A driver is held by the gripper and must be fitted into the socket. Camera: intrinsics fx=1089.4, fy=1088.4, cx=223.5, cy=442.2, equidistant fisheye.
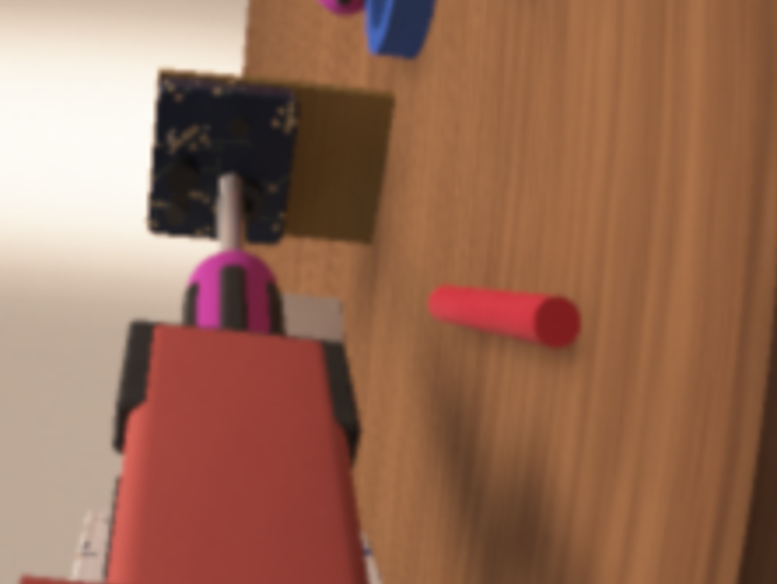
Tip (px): [230, 183]
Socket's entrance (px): [241, 205]
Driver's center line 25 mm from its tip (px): [231, 230]
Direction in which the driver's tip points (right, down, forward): [0.00, -0.55, 0.83]
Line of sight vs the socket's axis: 21°
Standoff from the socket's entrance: 18.8 mm
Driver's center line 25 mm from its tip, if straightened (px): [231, 230]
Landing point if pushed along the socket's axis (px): [230, 154]
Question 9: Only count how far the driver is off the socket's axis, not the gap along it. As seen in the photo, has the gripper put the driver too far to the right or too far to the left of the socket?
It has put it too far to the left.
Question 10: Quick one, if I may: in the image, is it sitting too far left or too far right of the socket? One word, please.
left
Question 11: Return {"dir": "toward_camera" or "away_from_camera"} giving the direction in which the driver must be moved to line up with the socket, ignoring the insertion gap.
{"dir": "away_from_camera"}
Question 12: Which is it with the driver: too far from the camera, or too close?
Too close to the camera, 12.1 mm.
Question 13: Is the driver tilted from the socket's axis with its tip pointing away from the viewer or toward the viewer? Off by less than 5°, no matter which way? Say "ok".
ok
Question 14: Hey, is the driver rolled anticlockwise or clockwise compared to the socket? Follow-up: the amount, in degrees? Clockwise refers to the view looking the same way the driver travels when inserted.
Hard to tell from this view: somewhere between 19° clockwise and 24° anticlockwise. I'd look again from closer, or from another side.
